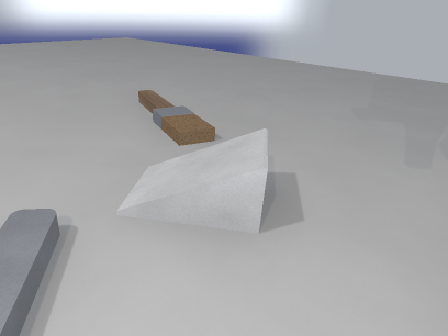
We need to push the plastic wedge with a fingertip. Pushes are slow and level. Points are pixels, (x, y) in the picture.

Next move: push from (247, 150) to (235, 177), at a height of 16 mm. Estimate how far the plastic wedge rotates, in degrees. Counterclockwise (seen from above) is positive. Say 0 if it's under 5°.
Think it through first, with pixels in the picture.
In the picture, it goes mostly down.
The center of mass is at (214, 180).
The push's line passes right of the center of mass.
Pushing down, right of the center of mass, turns it clockwise.
Answer: -17
